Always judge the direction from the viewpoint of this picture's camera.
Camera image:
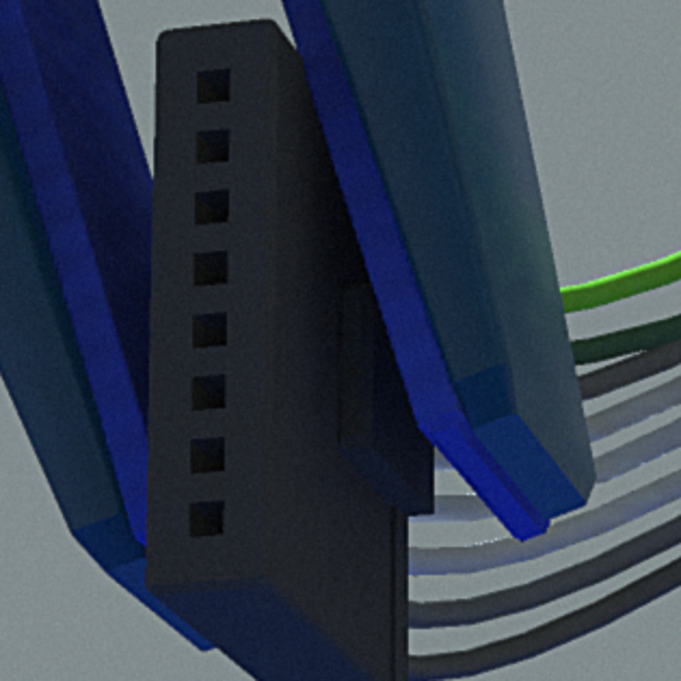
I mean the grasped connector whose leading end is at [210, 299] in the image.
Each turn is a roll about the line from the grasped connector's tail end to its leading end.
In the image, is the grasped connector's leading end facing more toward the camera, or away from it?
toward

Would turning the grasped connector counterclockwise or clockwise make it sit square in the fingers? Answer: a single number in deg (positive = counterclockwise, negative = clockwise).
17
